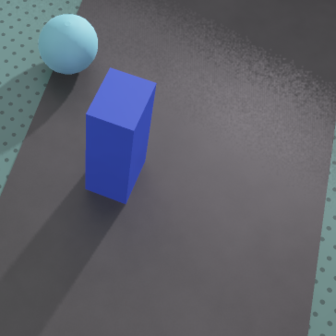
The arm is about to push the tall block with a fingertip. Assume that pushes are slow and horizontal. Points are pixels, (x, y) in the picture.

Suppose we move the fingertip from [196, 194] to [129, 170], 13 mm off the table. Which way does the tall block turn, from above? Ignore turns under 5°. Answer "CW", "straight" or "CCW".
straight

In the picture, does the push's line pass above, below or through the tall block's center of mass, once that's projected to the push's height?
Through it

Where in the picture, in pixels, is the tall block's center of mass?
[118, 139]

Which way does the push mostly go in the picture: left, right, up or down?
left
